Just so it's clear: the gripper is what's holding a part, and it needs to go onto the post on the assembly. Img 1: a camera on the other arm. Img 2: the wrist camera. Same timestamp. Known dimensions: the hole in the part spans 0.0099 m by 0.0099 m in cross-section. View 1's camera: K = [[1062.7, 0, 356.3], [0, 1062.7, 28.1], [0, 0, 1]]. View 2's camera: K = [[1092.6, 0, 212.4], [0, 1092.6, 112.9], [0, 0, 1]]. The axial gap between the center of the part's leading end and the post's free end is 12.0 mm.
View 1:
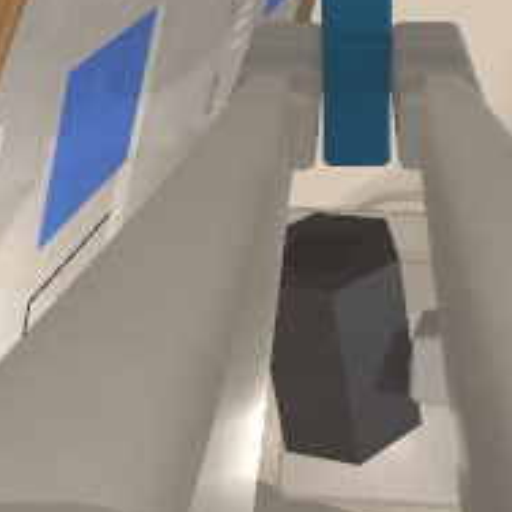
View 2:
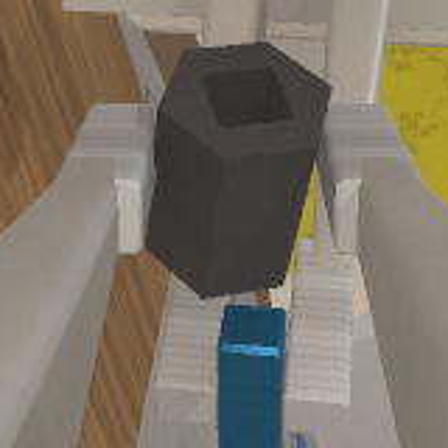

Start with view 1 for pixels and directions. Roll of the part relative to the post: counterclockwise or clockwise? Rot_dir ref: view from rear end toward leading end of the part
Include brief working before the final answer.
Across its leading end, its midline runs from (255, 242) to (394, 256)
Matched to the post, that would run from (246, 258) to (399, 240)
So it's rolled about 23° counterclockwise
=> Counterclockwise
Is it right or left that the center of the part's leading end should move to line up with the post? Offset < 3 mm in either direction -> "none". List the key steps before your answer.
Leading end at (322, 249), post at (356, 157)
Gap along the axis ≈ 12.0 mm
Pushed straight on, it lands at (322, 168)
Its miss has a component of 34.4 px left
Scale that way ≈ 7.07 px/mm
Offset = 34.4 / 7.07 = 4.9 mm
=> Right
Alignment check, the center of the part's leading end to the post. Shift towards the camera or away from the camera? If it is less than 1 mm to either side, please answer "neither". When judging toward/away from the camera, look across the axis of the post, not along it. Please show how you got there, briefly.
View 1: leading end at (322, 249), post at (356, 157)
View 2: leading end at (223, 238), post at (252, 325)
Let g be the gap along the axis, d the offset away from view 1's camera, and s the offset to the right in view 1
s ≈ -4.9 mm
In view 1 it looks 12.9 mm out along the axis: 0.95 g - 0.32 d - 0.01 s = 12.9
In view 2 it looks 12.2 mm out along the axis: 0.69 g - 0.72 d - 0.08 s = 12.2
Solving: g = 11.8 mm, d = -5.1 mm
=> Away
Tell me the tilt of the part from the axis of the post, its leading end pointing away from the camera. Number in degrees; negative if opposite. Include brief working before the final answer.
Leading end at (322, 249)
20 mm back along its center line: (341, 367)
If it were straight, that would be at (323, 378)
The difference has a component of 8.9 px away from the camera
At about 3.55 px/mm, that's 8.9 / 3.55 = 2.5 mm
Its rear end leans asin(2.5 / 20) = 7° that way, so its leading end points towards the camera
=> -7
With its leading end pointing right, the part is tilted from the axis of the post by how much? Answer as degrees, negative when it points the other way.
-8
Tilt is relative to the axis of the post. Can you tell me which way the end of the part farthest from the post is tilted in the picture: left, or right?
Right
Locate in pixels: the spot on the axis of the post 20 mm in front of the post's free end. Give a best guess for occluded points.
(356, 286)
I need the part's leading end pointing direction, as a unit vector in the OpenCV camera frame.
[-0.13, -0.94, -0.32]
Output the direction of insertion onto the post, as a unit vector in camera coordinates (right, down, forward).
[0.00, -0.98, -0.20]
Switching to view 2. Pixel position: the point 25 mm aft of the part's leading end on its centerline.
(244, 113)
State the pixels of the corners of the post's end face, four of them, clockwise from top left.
(228, 303), (282, 308), (277, 348), (222, 343)
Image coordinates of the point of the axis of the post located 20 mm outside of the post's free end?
(253, 221)
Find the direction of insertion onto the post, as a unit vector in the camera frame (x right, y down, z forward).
[0.01, 0.81, 0.58]
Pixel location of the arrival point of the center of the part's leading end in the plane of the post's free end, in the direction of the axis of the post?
(224, 298)
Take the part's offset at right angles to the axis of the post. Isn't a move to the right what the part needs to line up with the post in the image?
Yes
